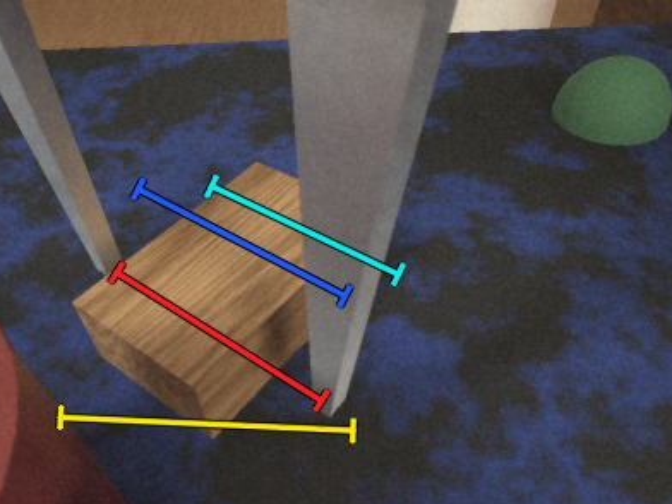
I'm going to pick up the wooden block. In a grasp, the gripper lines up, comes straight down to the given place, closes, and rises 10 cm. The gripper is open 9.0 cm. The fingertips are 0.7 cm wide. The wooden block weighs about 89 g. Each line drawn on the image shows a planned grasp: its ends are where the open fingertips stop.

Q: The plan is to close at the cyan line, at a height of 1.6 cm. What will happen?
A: It's held firmly, and lifts cleanly.
